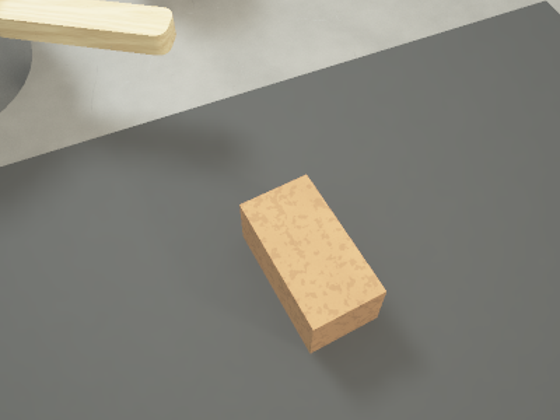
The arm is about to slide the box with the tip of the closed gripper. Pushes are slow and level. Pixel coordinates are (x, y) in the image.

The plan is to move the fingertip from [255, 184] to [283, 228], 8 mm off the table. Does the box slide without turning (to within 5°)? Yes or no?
Yes
